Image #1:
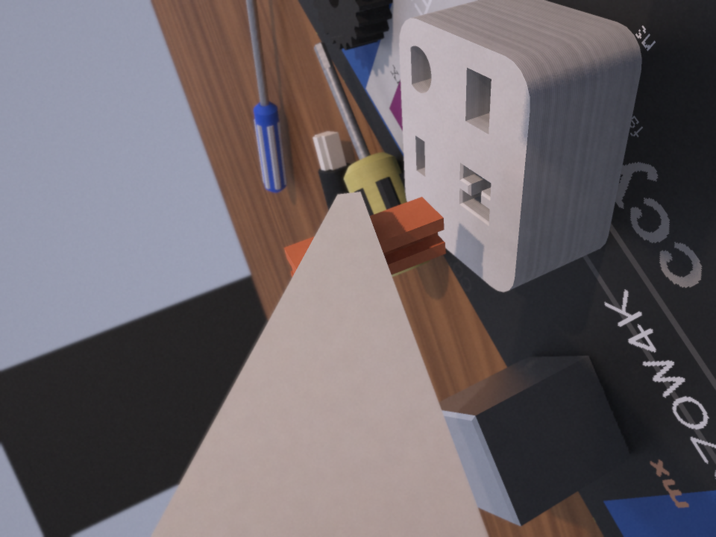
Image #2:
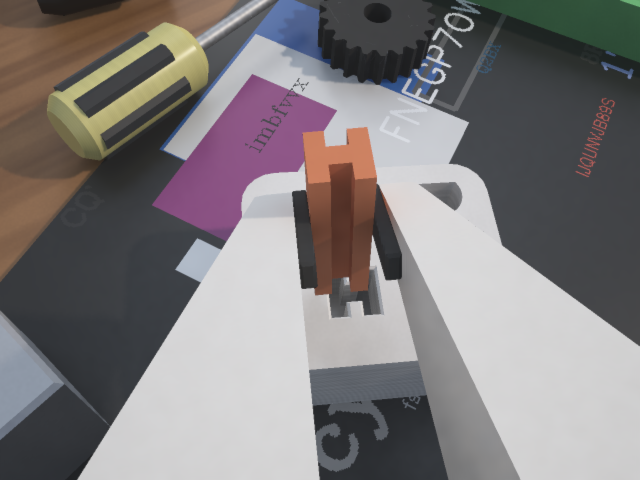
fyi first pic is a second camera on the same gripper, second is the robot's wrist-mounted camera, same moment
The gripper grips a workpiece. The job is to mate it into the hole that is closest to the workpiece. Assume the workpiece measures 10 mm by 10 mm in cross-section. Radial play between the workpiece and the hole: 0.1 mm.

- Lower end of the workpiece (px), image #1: [433, 225]
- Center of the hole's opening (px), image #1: [474, 194]
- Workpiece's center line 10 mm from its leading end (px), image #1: [394, 240]
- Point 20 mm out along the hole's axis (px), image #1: [400, 223]
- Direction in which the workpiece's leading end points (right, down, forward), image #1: [0.91, -0.35, 0.23]
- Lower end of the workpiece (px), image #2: [338, 270]
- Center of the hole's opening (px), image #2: [353, 292]
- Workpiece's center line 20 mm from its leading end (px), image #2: [338, 208]
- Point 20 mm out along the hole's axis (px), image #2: [363, 247]
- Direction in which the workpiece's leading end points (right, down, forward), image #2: [0.01, 0.56, 0.83]
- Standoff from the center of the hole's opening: 11.2 mm
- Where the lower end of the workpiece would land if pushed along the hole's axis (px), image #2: [334, 293]
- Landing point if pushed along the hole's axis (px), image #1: [473, 209]
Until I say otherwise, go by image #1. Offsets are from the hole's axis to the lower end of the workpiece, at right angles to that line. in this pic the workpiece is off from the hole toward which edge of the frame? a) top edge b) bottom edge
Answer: b
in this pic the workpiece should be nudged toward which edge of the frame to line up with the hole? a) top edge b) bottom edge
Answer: a
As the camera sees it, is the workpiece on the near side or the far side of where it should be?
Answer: the far side
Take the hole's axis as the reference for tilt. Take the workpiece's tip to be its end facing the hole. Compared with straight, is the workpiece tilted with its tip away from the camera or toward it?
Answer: It's tilted with its tip toward the camera.
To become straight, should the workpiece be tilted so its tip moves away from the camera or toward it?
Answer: It should be tilted so its tip moves away from the camera.
